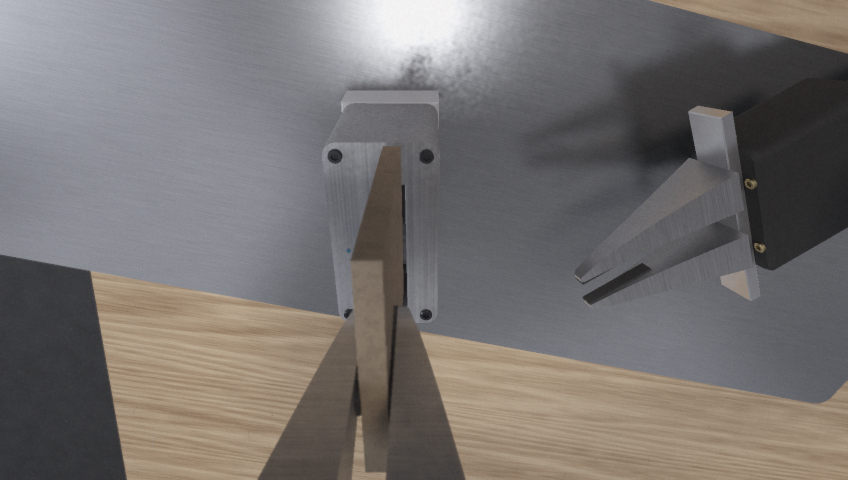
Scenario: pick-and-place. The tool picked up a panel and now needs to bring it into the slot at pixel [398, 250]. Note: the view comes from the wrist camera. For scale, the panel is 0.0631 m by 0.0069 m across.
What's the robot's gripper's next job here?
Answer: Tilt the panel's rear end 5° further from the camera, pivoting on its tip. Shift the panel 3.2 mm to the right and 20.1 mm further from the camera. Then push it straight in.

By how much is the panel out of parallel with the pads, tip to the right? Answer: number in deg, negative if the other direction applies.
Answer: 0

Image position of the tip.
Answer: (393, 222)

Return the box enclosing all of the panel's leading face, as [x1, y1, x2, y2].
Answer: [382, 145, 403, 288]

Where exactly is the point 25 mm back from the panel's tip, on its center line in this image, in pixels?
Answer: (390, 248)

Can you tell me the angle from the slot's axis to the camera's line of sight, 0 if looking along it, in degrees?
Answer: 32

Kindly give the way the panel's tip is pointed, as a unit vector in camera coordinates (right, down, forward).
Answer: [0.00, -0.43, 0.90]

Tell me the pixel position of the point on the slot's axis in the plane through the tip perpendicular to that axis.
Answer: (396, 264)

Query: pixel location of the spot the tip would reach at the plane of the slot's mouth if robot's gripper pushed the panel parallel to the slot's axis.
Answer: (395, 209)
